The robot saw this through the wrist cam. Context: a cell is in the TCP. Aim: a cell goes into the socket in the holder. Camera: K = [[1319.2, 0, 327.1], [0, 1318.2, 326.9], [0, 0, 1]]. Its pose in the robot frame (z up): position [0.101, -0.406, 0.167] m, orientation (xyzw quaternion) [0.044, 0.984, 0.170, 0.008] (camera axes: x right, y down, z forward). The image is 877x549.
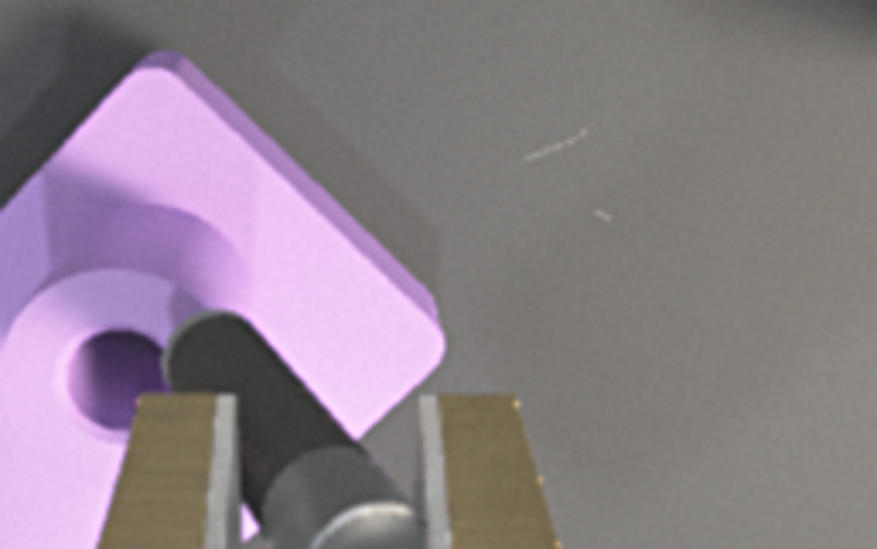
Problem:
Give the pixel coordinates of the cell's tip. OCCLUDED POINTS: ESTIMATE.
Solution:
(213, 357)
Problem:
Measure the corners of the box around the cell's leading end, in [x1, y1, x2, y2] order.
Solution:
[163, 308, 261, 403]
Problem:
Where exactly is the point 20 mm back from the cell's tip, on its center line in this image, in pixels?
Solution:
(272, 436)
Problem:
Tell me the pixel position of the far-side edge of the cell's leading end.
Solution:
(199, 403)
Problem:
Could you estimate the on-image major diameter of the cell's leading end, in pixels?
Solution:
101
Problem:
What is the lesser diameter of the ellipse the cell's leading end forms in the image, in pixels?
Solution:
91
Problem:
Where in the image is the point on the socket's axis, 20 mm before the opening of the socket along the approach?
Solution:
(87, 469)
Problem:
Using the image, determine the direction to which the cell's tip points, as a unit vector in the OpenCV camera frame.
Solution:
[-0.33, -0.32, 0.89]
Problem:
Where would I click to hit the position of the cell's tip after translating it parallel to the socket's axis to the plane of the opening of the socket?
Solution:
(215, 344)
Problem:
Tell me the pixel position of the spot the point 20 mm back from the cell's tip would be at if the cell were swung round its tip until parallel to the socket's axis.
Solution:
(193, 440)
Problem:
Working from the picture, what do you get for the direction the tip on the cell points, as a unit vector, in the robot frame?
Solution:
[0.33, -0.04, -0.94]
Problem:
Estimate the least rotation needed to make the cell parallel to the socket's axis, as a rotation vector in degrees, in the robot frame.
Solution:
[2, 19, 0]
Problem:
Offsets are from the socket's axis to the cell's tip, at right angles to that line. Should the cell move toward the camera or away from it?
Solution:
away
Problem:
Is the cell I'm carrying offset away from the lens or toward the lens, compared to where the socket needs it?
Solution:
It's offset toward the lens.
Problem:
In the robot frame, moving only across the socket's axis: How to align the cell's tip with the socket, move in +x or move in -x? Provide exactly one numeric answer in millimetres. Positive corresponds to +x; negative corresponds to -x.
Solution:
10
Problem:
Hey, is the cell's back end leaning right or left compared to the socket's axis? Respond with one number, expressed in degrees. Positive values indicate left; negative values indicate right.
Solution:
-19
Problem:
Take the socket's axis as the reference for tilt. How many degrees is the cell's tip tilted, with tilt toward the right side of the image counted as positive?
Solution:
-19°
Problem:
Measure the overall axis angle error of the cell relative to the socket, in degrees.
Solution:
19
